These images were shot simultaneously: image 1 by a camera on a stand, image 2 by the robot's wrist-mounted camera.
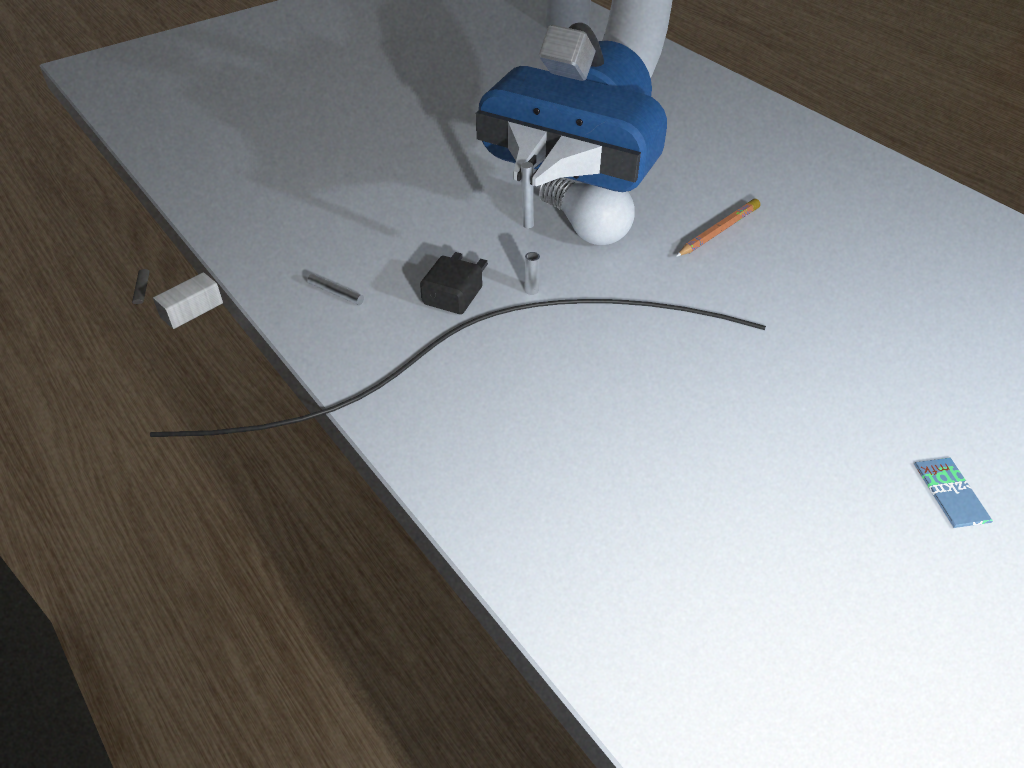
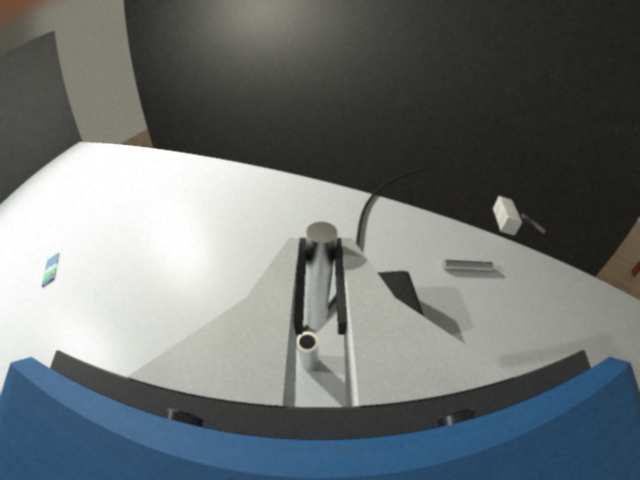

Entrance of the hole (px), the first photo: [532, 256]
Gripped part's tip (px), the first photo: [528, 225]
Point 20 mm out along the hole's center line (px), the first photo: [533, 234]
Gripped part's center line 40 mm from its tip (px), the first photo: [527, 177]
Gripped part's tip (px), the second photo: [316, 320]
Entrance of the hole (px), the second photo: [307, 341]
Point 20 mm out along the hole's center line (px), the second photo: [305, 323]
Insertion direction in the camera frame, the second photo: [0.00, 0.71, 0.71]
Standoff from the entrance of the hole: 26 mm
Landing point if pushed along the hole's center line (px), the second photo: [316, 344]
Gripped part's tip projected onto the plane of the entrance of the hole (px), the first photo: [527, 253]
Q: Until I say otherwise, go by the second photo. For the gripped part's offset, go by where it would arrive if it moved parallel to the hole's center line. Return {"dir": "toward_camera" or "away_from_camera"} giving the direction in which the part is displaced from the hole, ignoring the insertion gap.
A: {"dir": "toward_camera"}
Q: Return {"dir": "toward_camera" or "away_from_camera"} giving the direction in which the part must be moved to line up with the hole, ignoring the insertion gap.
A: {"dir": "away_from_camera"}
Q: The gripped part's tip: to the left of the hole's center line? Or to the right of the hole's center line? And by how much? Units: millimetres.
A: Right, 5 mm
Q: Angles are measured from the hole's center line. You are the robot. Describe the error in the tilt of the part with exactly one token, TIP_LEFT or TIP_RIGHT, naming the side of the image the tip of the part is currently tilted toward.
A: TIP_LEFT
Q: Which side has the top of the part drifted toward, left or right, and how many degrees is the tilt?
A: Right, 2°
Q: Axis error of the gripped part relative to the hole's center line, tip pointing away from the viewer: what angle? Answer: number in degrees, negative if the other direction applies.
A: 0
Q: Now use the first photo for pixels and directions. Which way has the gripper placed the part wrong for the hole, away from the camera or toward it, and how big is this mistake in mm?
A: Away from the camera, 3 mm.
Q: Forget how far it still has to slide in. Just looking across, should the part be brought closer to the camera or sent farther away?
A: closer
